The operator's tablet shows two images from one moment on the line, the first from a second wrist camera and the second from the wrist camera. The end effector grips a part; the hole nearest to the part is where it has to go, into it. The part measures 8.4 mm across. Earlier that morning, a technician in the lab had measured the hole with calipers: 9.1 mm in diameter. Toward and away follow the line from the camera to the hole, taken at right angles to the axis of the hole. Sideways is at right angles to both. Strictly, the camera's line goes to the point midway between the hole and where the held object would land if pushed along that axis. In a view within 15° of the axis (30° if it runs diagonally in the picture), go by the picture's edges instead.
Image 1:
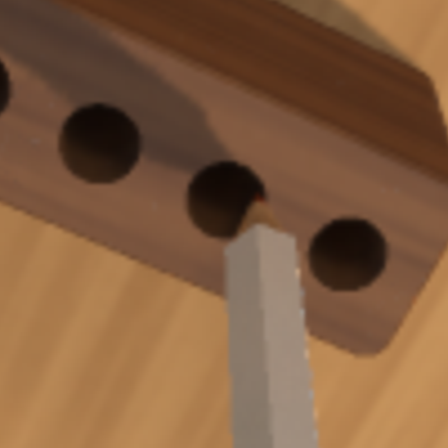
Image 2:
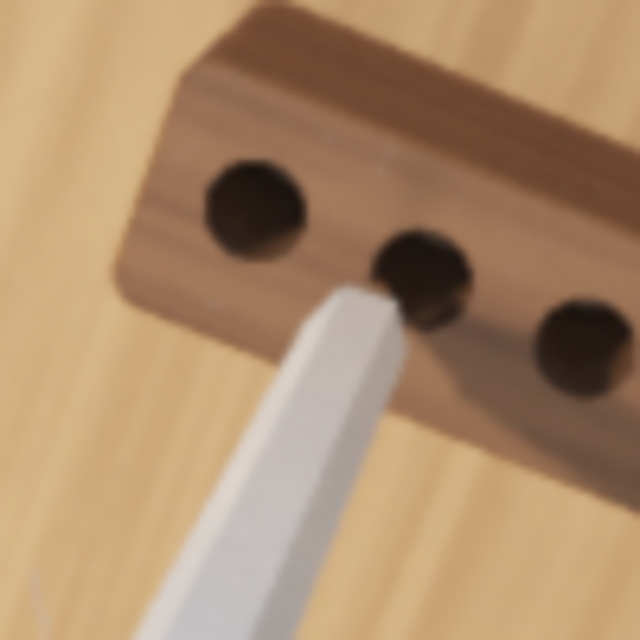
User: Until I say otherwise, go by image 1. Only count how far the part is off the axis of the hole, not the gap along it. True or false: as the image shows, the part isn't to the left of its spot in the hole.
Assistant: True

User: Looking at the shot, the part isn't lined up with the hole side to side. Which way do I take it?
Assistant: Left

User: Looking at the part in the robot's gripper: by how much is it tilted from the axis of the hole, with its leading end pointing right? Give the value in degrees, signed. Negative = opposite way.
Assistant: 0.0
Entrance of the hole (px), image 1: (225, 200)
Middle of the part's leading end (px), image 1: (257, 198)
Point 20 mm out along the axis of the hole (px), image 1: (229, 279)
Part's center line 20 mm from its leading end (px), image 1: (263, 276)
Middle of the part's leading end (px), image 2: (380, 286)
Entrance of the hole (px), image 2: (421, 280)
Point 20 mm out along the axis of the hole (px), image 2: (396, 340)
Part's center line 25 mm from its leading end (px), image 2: (344, 363)
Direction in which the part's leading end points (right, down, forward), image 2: [0.06, -0.39, 0.92]
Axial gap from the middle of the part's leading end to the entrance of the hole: 0 mm
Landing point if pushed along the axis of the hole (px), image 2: (381, 285)
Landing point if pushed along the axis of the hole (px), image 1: (257, 197)

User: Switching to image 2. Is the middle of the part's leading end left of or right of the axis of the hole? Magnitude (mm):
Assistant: 3 mm left

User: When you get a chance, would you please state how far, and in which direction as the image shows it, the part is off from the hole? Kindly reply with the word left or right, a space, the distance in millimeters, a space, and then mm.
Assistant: left 3 mm
